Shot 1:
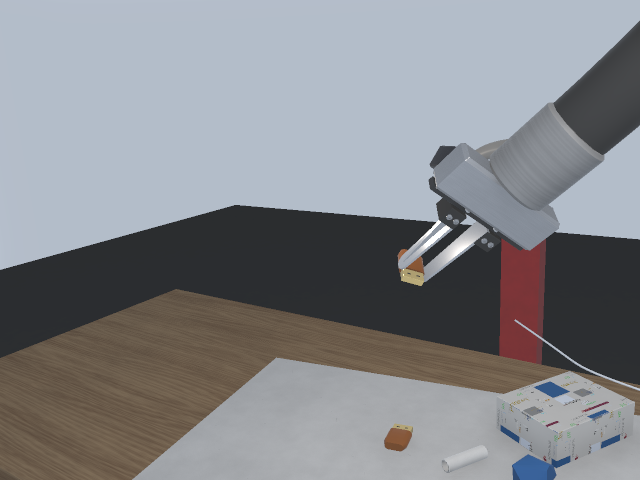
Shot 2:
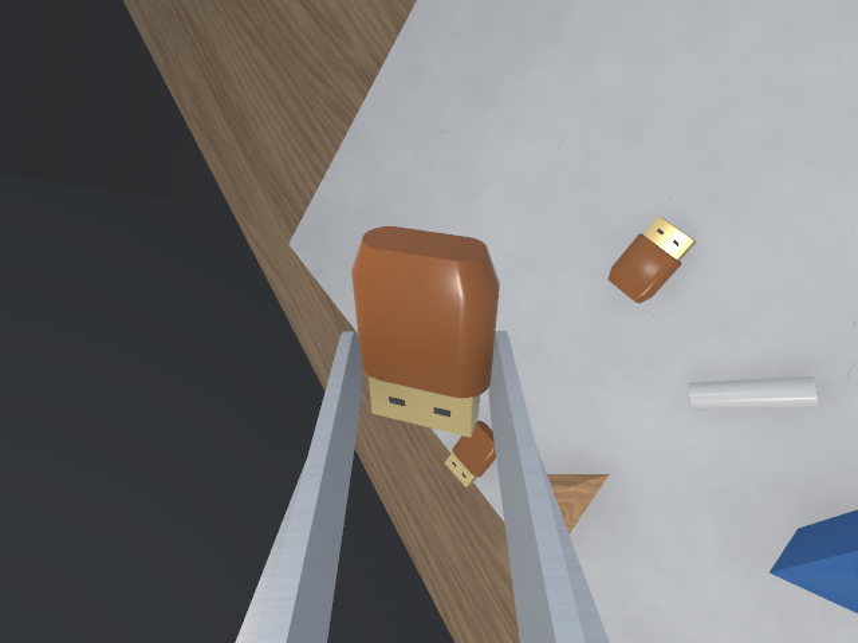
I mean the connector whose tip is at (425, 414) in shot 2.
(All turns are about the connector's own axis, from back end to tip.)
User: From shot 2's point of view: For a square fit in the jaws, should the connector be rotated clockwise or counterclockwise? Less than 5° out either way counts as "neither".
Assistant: counterclockwise
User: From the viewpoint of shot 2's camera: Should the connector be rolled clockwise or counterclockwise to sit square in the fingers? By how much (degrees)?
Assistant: counterclockwise, 18.3°
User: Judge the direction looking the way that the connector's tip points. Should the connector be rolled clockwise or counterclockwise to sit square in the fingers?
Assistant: counterclockwise
